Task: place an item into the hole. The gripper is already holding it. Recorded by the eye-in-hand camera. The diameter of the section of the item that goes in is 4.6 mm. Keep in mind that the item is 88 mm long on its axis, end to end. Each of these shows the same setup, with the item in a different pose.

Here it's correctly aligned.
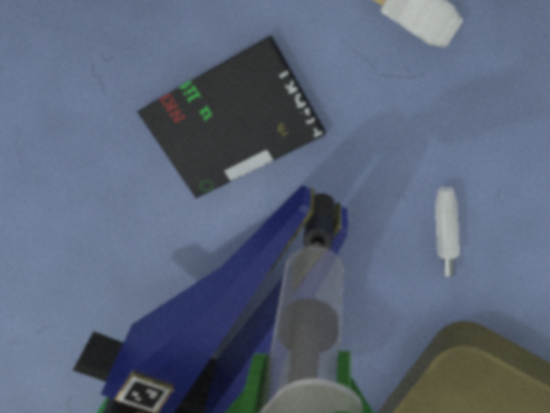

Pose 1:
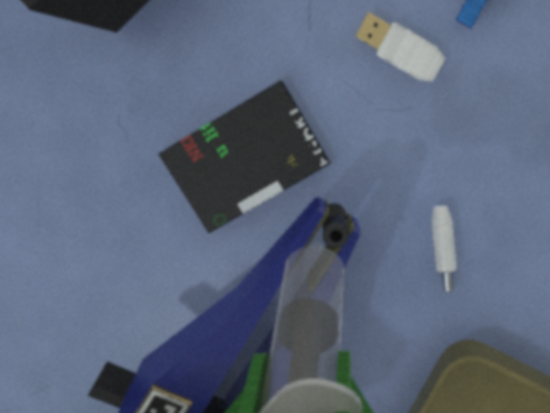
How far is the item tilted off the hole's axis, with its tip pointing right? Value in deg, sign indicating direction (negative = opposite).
5

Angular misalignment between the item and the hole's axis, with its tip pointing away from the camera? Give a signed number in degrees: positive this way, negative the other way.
-14

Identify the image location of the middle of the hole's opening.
(335,236)

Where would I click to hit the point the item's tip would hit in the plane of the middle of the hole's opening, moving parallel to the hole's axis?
(317,223)

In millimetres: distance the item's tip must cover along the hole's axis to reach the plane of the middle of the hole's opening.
21.5 mm

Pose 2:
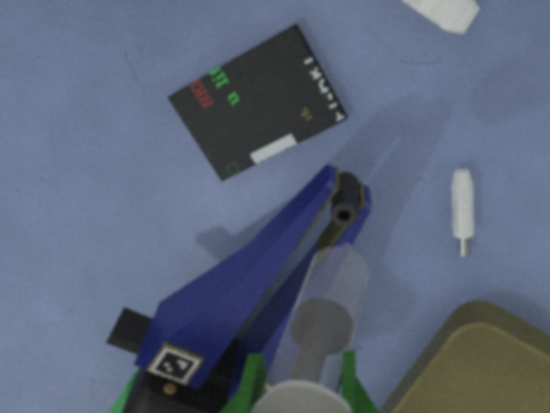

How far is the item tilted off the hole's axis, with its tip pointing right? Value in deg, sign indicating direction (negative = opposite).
10

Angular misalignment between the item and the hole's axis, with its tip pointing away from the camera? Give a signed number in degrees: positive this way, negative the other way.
-2

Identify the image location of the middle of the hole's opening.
(344,215)

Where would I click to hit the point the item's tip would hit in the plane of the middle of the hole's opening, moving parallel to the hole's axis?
(348,219)

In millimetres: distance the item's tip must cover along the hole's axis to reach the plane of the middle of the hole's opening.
17.3 mm

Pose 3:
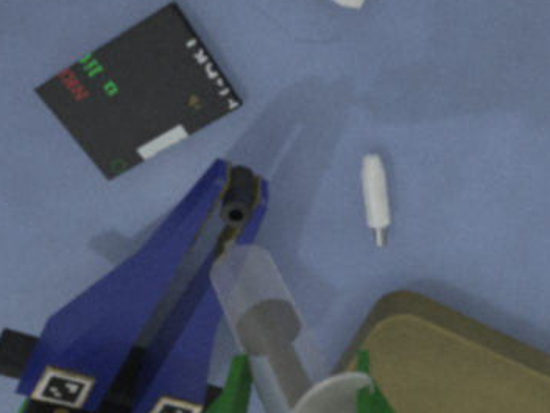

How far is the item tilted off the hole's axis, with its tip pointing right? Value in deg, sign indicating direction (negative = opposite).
-21

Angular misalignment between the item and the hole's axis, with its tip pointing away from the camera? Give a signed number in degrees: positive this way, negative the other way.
0

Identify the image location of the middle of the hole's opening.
(235,215)

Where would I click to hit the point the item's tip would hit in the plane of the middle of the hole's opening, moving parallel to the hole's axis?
(231,228)

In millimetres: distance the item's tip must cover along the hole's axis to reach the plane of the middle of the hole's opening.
8.1 mm

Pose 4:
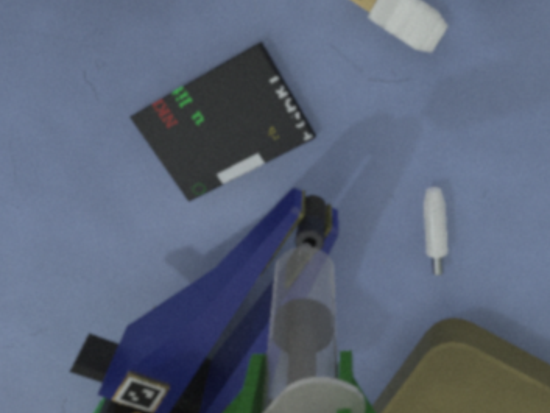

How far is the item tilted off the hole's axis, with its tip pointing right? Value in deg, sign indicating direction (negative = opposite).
-3

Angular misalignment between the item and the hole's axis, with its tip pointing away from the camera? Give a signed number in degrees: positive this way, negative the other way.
1

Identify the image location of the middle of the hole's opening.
(309,242)

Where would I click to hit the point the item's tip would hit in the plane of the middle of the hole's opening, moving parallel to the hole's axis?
(306,234)

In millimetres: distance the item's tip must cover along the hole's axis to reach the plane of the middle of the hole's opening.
7.3 mm
